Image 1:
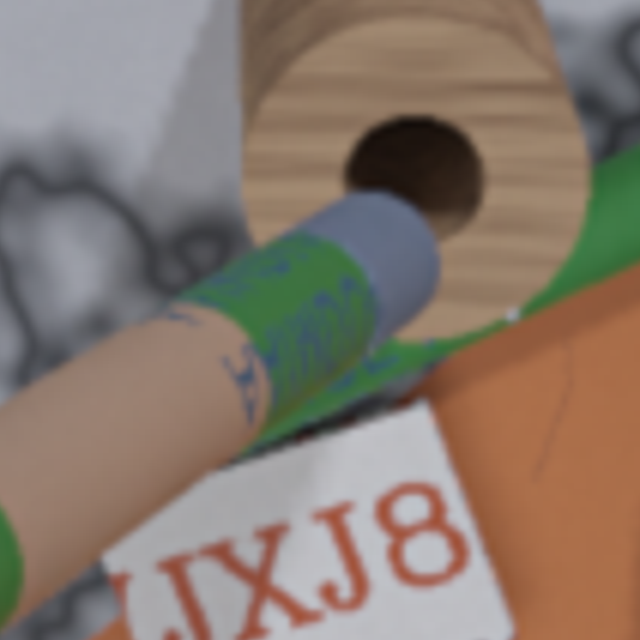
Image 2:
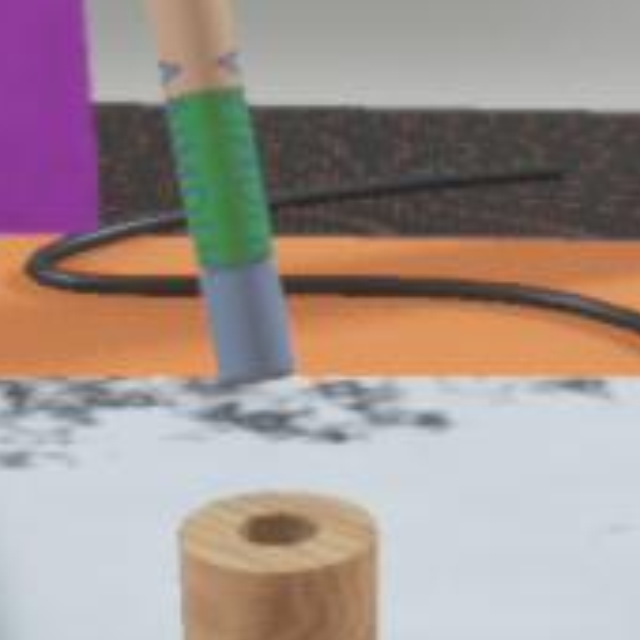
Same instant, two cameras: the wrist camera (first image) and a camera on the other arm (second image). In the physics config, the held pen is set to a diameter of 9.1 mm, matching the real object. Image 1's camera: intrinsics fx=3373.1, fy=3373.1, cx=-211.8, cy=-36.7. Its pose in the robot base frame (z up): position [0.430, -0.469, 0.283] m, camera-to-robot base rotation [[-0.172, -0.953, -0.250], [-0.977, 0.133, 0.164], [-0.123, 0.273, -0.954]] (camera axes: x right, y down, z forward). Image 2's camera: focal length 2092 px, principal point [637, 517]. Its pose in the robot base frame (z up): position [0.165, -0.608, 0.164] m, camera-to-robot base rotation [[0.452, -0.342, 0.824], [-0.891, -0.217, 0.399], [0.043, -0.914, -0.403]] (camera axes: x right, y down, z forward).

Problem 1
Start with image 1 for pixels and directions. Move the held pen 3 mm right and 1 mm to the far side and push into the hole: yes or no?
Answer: No. Swing the held pen's rear end 19 degrees right and 11 degrees to the far side, pivoting on its leading end. Then make that move, and slide it straight in.
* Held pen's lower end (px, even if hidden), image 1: [376, 258]
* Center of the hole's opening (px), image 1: [414, 181]
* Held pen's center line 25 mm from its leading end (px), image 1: [243, 349]
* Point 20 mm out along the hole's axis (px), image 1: [431, 286]
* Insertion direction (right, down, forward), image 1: [0.12, -0.27, 0.95]
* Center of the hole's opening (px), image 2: [278, 529]
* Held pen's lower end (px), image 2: [258, 383]
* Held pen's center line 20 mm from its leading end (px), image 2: [226, 212]
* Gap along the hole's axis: 17 mm
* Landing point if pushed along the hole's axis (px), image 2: [263, 519]
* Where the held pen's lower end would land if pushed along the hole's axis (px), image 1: [365, 168]
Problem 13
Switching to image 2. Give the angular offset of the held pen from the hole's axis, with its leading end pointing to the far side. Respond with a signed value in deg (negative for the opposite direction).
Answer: -20
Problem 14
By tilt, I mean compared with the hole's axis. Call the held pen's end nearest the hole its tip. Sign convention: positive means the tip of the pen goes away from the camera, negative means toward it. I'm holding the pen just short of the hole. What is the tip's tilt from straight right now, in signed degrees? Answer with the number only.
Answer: -20
